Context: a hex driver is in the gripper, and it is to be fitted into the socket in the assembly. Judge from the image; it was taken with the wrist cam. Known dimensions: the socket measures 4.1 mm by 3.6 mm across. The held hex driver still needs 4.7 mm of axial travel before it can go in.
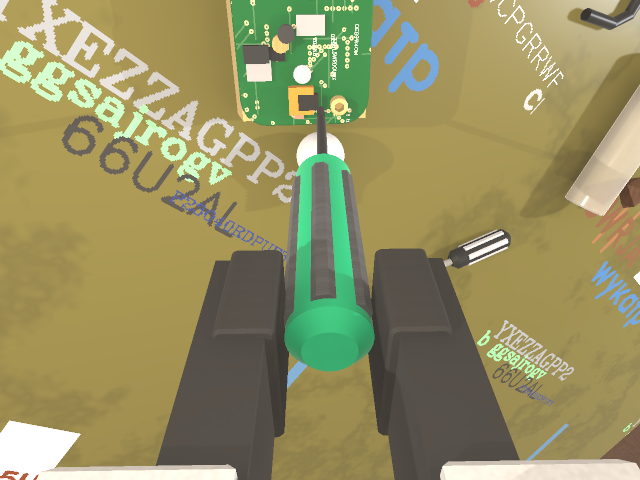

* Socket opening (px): (339, 107)
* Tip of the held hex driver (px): (320, 109)
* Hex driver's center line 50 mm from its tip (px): (322, 165)
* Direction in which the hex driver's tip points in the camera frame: [-0.01, -0.57, 0.82]
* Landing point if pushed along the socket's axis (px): (319, 106)
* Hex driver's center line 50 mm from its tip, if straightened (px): (332, 157)
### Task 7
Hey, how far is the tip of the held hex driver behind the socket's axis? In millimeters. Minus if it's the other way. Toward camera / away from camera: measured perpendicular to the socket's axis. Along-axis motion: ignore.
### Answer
-3
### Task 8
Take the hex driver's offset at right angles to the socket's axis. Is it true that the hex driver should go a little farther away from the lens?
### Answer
Yes
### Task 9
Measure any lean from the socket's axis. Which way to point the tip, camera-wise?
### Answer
Away from the camera.
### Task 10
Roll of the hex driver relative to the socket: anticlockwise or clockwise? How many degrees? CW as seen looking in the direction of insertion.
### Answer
Hard to tell from this view: somewhere between 8.0° clockwise and 20.0° anticlockwise. A closer look or another angle would help.
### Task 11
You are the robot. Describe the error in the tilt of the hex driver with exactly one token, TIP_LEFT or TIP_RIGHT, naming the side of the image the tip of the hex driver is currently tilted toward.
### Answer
TIP_RIGHT
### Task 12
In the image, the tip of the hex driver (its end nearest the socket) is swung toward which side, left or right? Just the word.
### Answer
right
